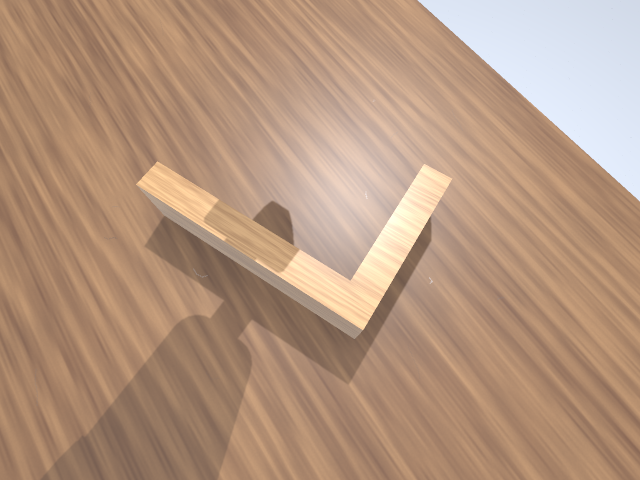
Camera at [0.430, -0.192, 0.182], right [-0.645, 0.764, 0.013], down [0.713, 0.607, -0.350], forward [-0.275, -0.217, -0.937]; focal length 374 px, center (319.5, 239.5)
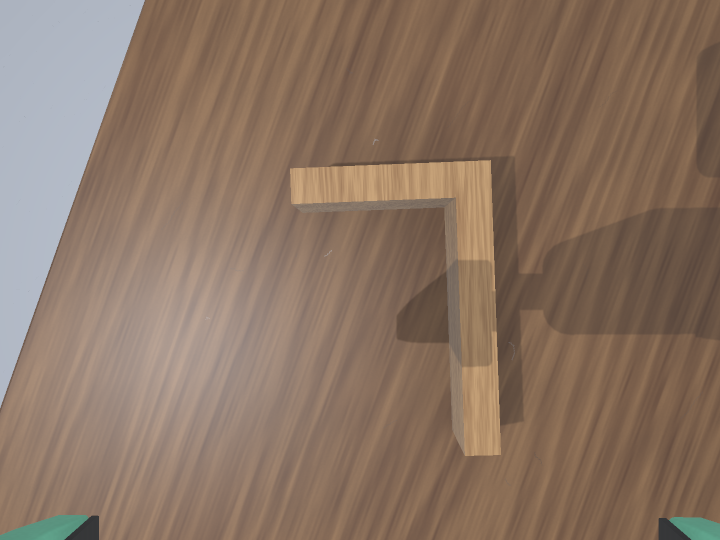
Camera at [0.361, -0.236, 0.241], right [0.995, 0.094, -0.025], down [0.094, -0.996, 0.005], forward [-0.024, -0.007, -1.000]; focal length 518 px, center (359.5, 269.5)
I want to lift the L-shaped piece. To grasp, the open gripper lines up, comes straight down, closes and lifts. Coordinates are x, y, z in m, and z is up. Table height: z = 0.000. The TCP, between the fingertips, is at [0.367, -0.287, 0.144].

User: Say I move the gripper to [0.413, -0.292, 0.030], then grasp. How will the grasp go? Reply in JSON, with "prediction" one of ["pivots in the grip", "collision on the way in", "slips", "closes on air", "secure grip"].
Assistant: {"prediction": "secure grip"}

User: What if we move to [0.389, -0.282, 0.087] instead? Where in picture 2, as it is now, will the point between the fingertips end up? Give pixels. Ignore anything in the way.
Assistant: [450, 429]

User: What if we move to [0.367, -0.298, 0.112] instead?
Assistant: [370, 516]

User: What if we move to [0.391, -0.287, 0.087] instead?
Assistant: [456, 446]

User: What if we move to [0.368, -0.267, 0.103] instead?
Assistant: [386, 384]
